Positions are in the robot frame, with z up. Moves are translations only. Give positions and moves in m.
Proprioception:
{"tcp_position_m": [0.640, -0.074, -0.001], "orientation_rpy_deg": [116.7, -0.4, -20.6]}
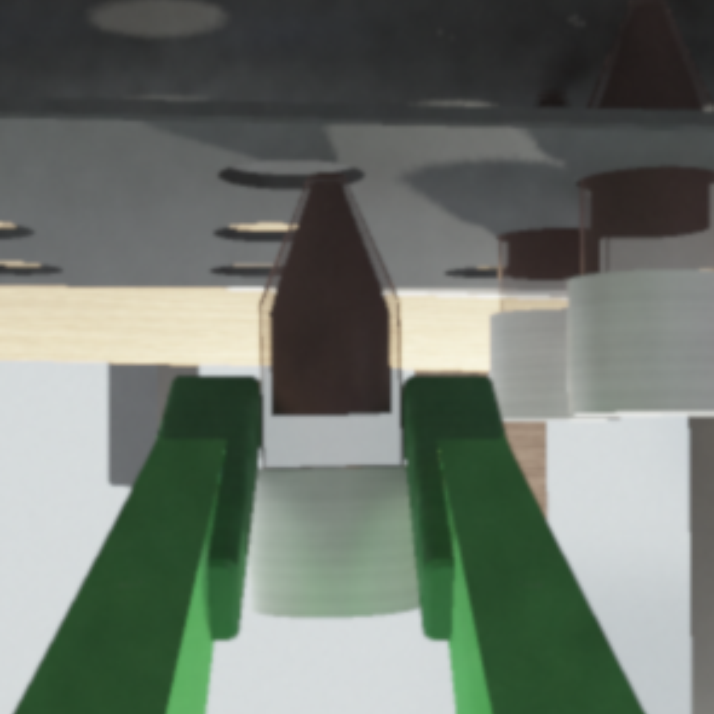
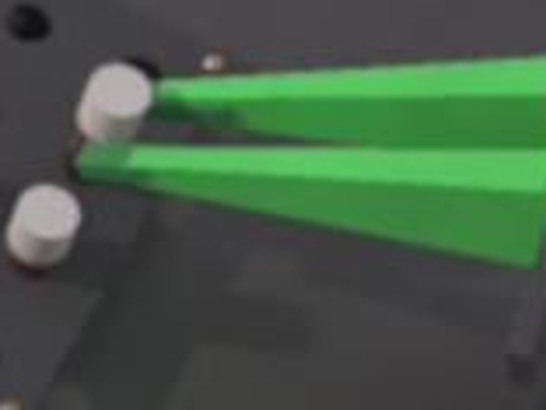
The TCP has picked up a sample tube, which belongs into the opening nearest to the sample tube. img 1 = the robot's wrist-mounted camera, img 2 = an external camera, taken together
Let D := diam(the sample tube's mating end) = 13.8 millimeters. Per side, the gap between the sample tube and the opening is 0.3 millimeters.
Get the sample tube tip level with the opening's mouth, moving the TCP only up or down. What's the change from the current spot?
[0.000, 0.000, 0.000]

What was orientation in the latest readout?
[116.7, -0.4, -20.6]

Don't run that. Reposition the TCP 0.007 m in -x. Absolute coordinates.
[0.633, -0.074, -0.001]
